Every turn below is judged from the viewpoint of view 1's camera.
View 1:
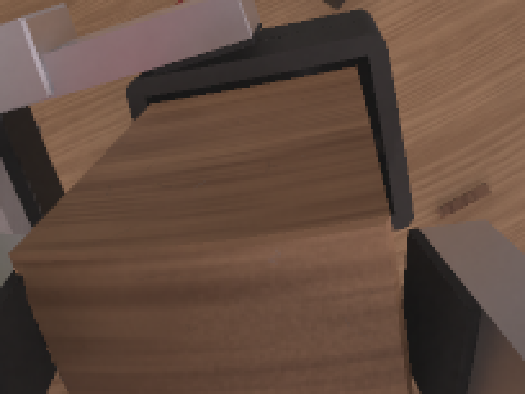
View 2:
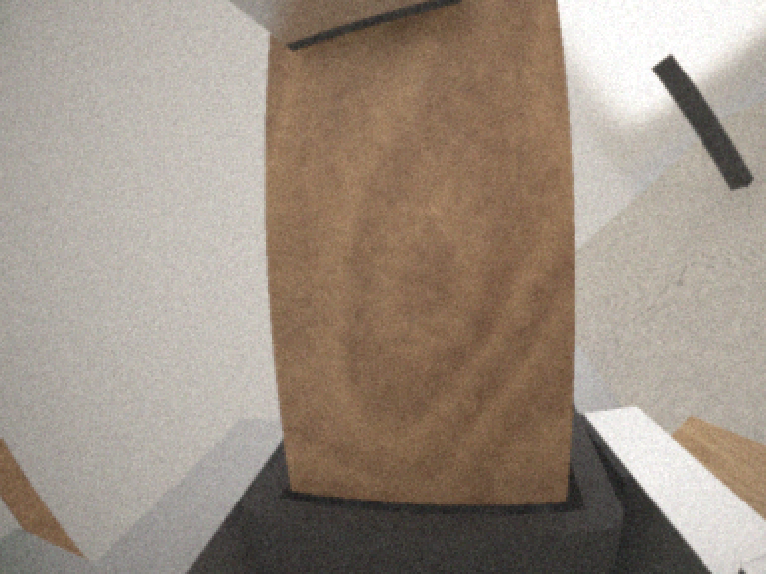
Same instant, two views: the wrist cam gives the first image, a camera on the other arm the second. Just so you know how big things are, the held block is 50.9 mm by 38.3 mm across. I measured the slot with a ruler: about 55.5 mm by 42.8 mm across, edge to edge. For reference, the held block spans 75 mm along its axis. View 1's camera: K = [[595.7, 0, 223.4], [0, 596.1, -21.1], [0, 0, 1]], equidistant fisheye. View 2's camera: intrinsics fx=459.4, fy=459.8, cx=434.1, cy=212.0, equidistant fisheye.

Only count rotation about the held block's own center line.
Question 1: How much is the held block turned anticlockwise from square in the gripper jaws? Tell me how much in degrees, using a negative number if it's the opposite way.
12
